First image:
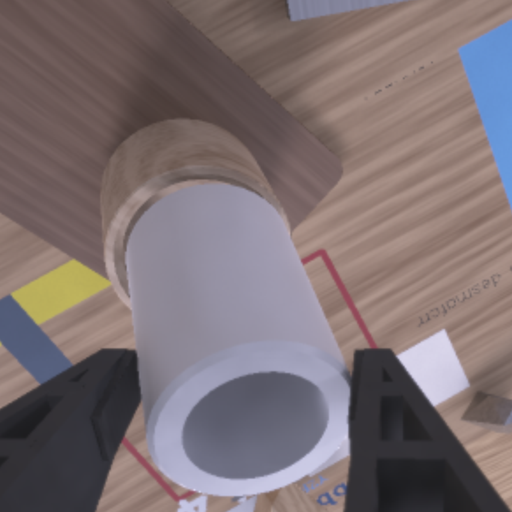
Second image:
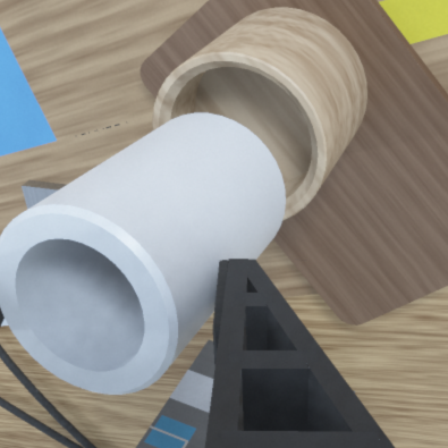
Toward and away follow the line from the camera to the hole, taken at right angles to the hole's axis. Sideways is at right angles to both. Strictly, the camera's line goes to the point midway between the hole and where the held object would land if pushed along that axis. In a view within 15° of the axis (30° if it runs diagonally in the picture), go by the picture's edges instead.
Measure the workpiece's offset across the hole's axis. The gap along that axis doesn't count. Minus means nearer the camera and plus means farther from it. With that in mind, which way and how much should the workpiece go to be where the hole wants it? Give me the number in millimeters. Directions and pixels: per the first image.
+5 mm
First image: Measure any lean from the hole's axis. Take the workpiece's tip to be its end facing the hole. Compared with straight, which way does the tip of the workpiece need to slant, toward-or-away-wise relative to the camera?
Away from the camera
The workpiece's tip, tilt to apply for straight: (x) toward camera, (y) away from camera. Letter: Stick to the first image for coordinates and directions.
y
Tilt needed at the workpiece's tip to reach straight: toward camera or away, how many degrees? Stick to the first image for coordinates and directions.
Away, 6.4°
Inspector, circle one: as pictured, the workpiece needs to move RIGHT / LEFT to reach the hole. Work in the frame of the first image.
Left
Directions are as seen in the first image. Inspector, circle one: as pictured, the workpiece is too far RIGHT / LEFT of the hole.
Right
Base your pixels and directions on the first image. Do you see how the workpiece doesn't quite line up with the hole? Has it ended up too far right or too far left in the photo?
It's ended up too far right.
